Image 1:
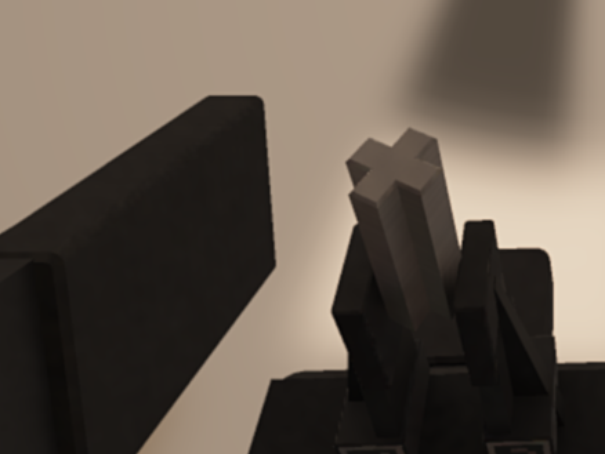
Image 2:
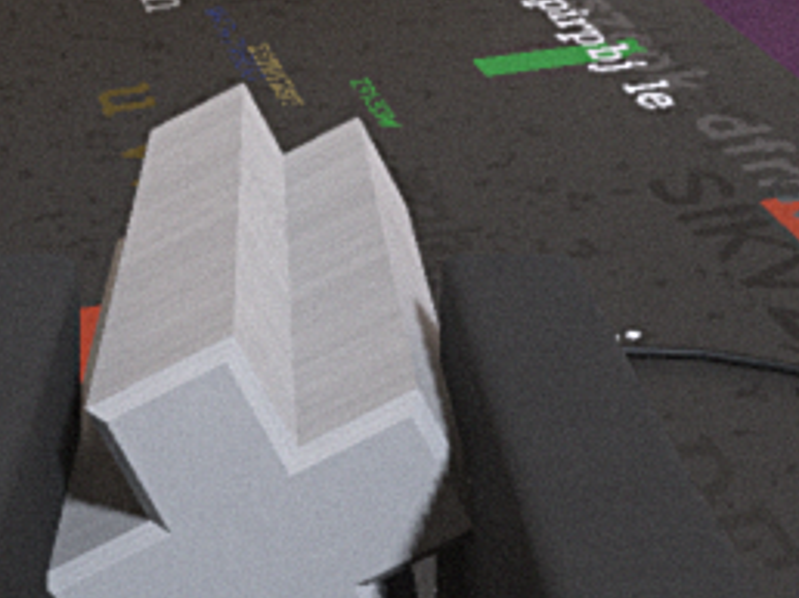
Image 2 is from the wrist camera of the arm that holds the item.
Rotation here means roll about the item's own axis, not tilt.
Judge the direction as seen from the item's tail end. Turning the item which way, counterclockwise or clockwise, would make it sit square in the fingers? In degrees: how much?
28° clockwise

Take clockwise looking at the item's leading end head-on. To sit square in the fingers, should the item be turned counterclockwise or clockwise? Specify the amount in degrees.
28° counterclockwise

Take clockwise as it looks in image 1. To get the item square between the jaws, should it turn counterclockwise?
Yes
